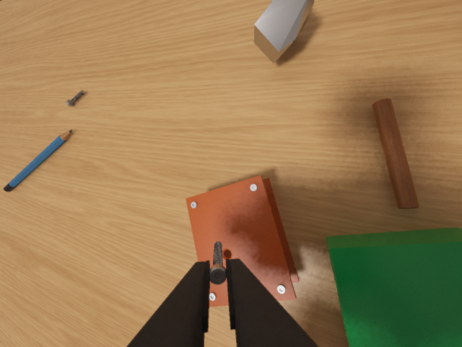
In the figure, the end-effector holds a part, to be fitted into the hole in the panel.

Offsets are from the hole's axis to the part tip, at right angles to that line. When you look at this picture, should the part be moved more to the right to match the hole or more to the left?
left

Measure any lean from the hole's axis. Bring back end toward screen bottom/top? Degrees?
Toward screen top, 5°

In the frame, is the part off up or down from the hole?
up

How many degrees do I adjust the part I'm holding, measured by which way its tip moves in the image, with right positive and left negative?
26°

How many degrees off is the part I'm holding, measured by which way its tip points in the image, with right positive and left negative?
-26°
